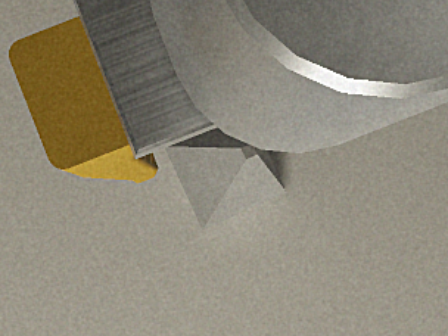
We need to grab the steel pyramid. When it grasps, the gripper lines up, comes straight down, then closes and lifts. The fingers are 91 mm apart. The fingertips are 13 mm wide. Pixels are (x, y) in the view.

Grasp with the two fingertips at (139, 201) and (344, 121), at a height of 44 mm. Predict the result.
It's held firmly, and lifts cleanly.
